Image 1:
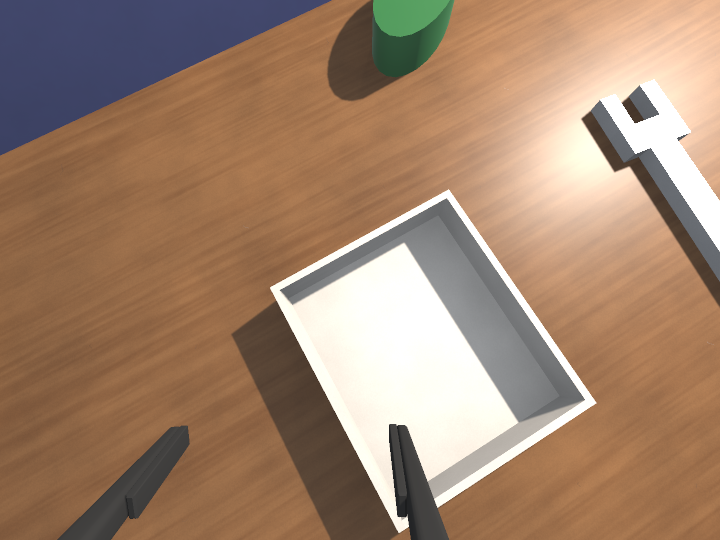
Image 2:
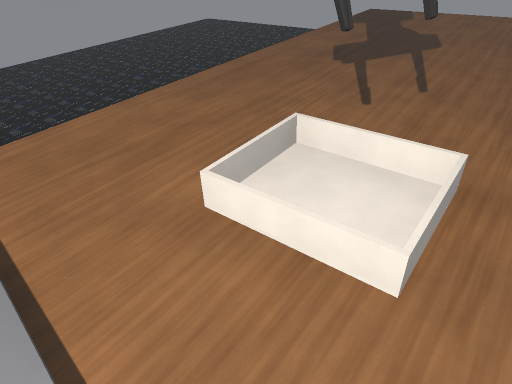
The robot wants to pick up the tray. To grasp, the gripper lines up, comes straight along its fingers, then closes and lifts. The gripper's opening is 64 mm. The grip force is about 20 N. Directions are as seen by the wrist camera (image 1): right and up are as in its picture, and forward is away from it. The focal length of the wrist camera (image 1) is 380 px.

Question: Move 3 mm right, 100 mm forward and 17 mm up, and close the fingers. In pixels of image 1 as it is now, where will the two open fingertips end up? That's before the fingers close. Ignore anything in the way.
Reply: (272, 331) and (381, 330)

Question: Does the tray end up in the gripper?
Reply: Yes.
